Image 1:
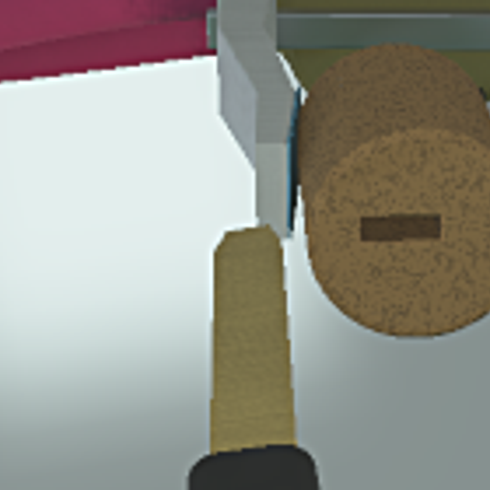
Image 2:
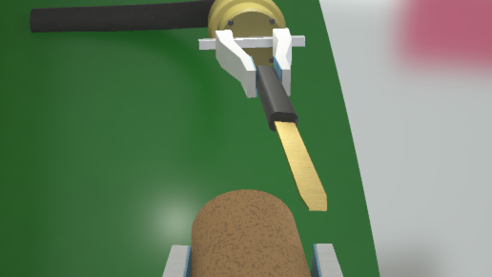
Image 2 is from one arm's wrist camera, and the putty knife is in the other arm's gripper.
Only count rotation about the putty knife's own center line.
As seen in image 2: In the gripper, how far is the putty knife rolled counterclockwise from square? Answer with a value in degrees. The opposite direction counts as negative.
-7.8
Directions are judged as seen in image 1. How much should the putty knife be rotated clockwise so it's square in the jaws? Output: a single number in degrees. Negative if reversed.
7.8
